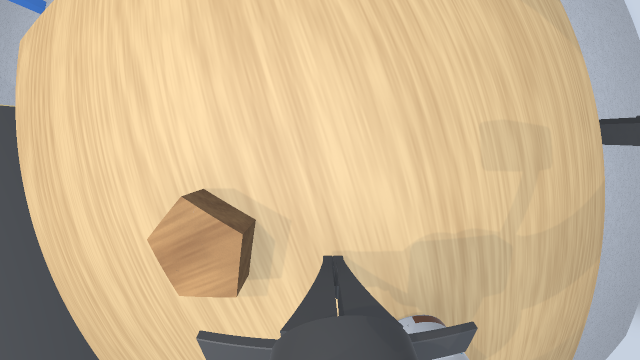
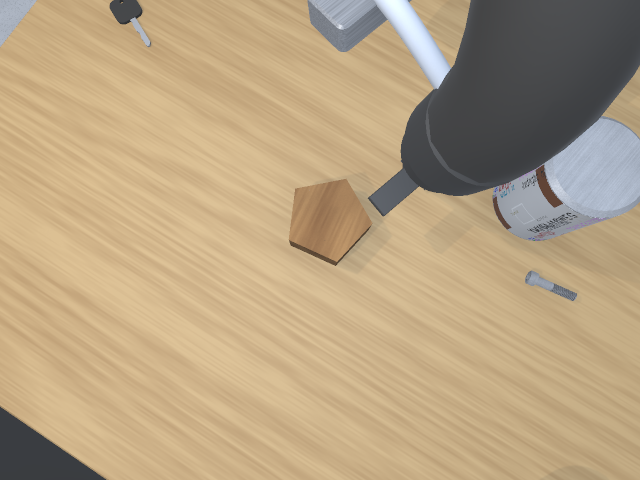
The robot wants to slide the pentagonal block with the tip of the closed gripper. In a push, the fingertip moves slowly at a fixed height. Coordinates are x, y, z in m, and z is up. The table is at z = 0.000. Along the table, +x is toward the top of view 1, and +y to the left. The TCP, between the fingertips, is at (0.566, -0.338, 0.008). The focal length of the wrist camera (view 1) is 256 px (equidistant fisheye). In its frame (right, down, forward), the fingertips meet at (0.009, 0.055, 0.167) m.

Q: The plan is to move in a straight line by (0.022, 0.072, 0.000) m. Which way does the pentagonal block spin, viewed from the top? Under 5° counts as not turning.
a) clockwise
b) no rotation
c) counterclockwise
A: c

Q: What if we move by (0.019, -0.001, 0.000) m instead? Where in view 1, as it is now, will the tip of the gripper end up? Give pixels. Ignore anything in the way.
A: (334, 235)
